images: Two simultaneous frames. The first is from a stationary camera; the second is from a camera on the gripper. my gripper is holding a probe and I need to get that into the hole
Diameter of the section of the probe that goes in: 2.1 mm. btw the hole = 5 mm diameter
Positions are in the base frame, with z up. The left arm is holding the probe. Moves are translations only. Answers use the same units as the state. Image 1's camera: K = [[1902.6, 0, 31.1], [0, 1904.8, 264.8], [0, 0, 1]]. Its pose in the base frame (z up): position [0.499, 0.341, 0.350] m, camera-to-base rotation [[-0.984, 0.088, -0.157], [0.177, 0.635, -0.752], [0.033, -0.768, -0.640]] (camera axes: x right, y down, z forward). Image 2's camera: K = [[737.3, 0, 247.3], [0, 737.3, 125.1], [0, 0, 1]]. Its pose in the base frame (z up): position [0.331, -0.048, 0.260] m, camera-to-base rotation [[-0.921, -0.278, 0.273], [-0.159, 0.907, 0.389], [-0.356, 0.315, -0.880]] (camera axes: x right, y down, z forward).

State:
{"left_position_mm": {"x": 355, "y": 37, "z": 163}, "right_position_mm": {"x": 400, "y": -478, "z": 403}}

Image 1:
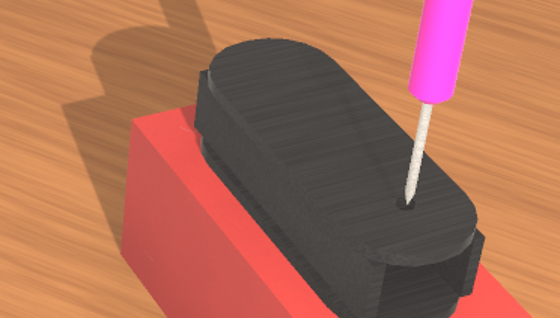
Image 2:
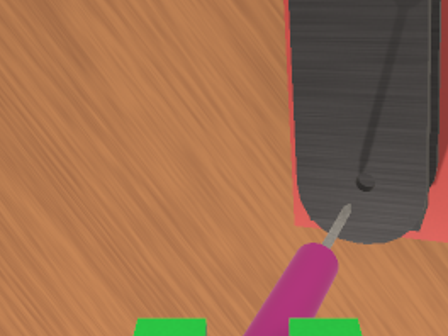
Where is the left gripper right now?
{"x": 355, "y": 37, "z": 163}

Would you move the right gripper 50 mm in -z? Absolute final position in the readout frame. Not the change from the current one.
{"x": 400, "y": -478, "z": 353}

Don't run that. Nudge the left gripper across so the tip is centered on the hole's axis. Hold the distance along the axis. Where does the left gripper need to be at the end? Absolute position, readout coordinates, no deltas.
{"x": 353, "y": 32, "z": 163}
